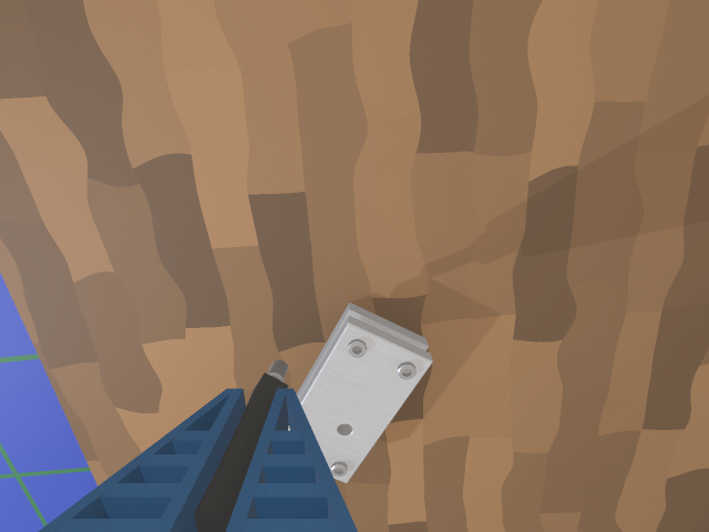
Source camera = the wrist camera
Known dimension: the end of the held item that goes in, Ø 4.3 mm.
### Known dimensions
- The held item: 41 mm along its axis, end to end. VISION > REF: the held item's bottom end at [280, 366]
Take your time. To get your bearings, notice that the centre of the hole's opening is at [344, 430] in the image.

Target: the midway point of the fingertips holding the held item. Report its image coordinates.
[262, 403]

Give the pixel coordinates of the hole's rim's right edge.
[352, 431]

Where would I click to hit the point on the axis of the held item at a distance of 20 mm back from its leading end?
[253, 427]

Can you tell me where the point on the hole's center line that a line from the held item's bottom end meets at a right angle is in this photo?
[343, 458]

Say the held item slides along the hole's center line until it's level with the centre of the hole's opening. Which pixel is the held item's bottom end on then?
[287, 343]

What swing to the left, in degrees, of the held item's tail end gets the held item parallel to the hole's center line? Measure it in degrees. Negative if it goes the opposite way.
-5

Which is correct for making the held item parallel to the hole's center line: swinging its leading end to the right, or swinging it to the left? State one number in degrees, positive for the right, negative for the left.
-5

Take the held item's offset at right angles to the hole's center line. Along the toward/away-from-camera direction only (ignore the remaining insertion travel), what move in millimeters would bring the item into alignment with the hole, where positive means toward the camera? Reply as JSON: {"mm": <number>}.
{"mm": -27}

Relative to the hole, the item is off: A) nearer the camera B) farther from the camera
A

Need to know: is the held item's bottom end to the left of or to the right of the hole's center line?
Left

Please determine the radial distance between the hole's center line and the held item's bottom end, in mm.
34
